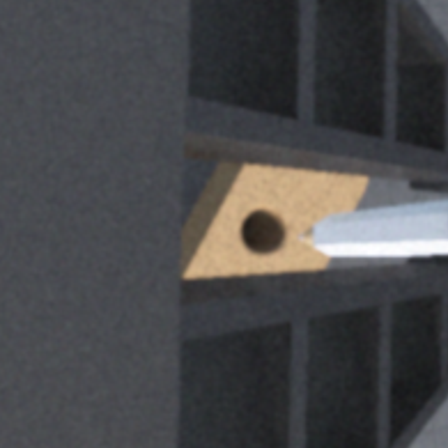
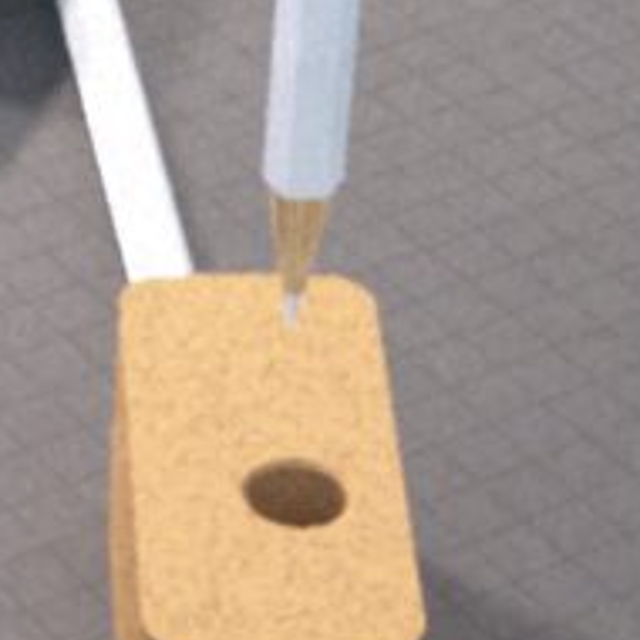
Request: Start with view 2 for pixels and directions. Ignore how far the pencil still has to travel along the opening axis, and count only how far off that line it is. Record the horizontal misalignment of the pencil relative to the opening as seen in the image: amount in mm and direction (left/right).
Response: 3 mm left

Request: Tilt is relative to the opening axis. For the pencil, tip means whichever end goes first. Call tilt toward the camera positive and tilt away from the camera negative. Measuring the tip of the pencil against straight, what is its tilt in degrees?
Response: -2.6°

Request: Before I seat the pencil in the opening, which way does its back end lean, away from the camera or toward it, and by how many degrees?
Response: Toward the camera, by 2.6 degrees.
